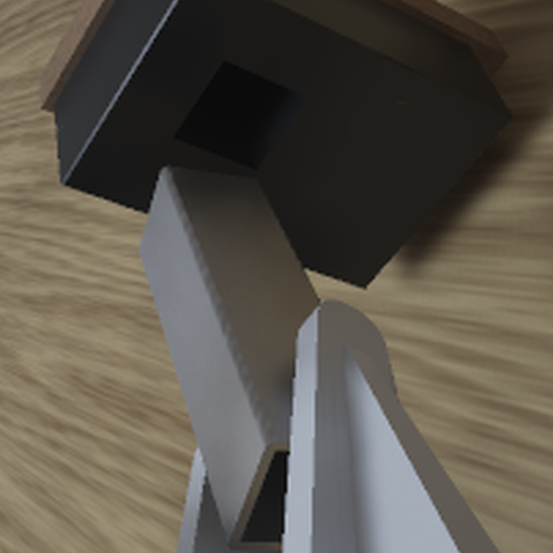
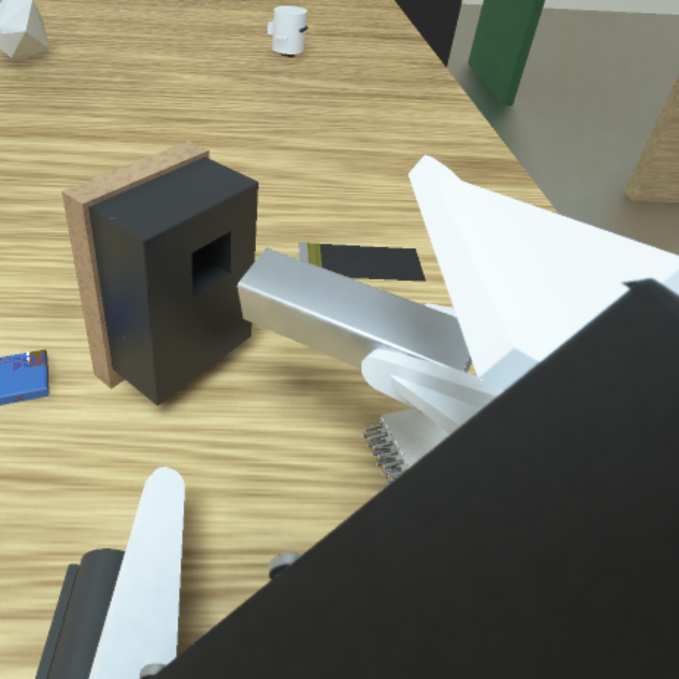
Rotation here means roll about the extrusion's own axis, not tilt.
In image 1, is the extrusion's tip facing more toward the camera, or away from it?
Away

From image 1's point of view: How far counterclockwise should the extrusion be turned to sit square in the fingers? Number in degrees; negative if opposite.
-14.0

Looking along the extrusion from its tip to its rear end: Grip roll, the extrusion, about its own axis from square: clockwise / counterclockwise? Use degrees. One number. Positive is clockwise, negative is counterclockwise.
14.0
